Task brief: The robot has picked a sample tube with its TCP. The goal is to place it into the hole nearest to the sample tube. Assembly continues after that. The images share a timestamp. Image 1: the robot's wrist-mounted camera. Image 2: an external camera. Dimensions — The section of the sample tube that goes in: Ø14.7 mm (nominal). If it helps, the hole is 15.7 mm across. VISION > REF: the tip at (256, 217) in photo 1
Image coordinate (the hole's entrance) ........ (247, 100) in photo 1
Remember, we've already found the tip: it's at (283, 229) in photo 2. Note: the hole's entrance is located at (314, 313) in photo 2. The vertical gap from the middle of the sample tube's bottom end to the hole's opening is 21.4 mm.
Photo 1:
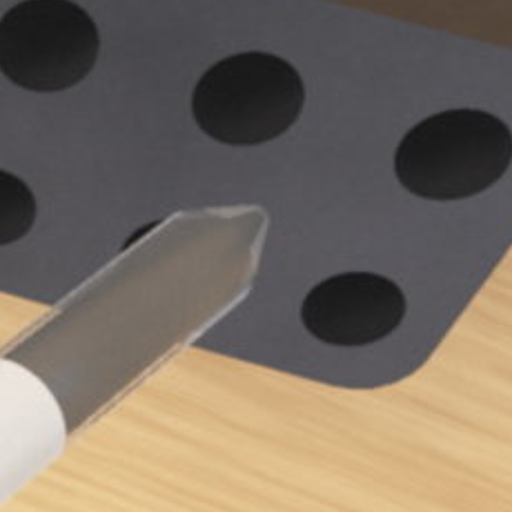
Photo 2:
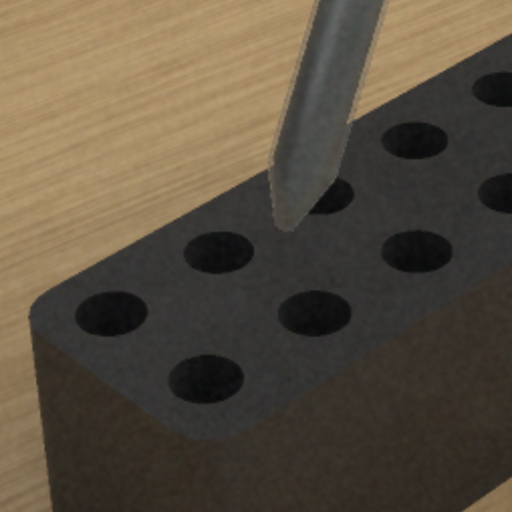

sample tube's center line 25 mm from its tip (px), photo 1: (154, 299)
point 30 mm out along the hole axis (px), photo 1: (245, 220)
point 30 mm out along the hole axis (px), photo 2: (310, 197)
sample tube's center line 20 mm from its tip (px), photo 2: (310, 137)
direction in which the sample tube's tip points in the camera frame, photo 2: [-0.28, 0.95, 0.15]
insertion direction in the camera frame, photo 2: [0.07, 0.84, 0.54]
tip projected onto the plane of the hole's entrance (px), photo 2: (287, 310)
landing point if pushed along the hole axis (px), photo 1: (257, 133)
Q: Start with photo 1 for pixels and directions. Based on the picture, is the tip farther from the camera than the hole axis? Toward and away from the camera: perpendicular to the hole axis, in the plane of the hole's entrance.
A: yes
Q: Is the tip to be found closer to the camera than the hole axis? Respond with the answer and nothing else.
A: no
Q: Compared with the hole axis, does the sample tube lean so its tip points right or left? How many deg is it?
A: 30 deg right
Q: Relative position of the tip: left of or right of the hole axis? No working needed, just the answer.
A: right
